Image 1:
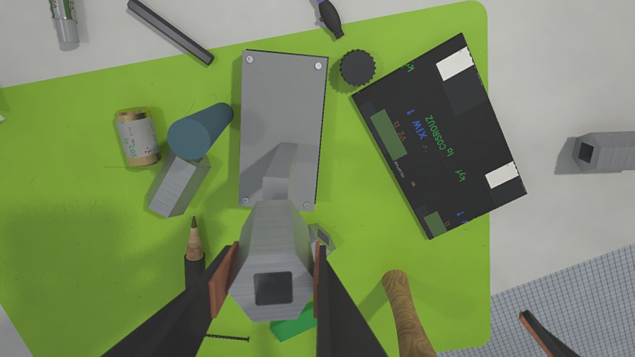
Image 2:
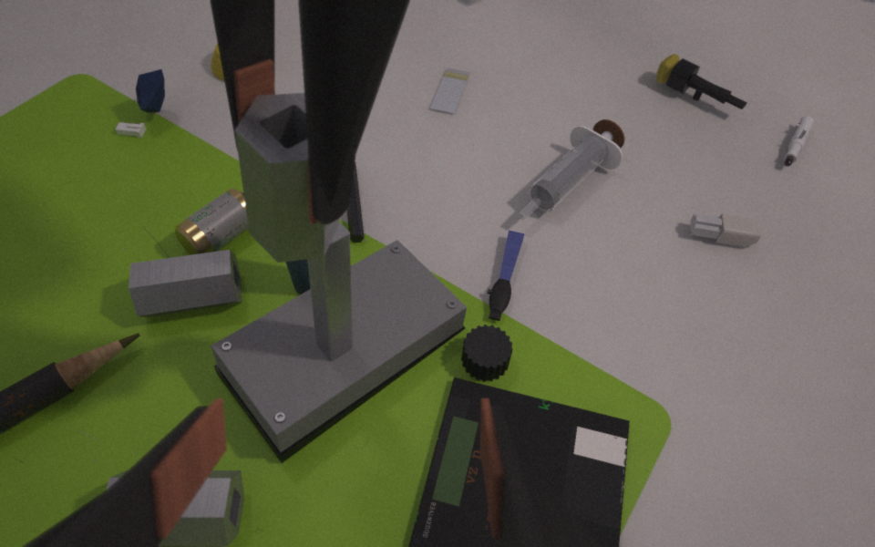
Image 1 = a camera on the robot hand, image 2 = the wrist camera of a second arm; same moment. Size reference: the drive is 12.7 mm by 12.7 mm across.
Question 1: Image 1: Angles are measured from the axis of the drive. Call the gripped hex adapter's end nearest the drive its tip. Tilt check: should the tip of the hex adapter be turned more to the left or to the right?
right
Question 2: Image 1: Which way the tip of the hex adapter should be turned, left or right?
It should be turned to the right.
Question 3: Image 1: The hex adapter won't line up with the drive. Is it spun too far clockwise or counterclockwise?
It's spun 5° too far counterclockwise.
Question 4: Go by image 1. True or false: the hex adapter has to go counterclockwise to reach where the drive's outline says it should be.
False.
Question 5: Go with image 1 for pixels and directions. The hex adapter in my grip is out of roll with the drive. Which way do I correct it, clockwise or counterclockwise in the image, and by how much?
Clockwise, by 5°.
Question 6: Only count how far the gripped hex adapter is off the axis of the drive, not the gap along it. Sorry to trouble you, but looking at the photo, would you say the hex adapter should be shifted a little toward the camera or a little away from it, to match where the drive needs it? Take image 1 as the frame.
toward
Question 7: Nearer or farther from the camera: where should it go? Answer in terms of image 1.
nearer
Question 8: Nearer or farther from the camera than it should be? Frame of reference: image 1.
farther
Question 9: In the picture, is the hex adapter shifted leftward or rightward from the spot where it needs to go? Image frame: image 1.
It's shifted rightward.
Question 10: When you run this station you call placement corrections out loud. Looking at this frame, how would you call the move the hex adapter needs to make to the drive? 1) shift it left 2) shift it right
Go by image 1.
1
